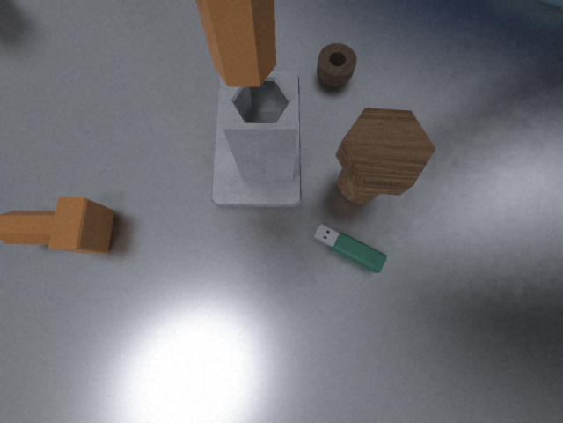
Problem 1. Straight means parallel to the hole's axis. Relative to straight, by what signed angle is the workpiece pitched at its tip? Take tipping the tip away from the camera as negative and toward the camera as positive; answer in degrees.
+6.2°
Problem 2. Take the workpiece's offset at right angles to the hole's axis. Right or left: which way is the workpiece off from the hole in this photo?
It's off to the left.
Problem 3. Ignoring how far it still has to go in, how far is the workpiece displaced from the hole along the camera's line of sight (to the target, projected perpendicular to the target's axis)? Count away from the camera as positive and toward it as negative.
-7.4 mm
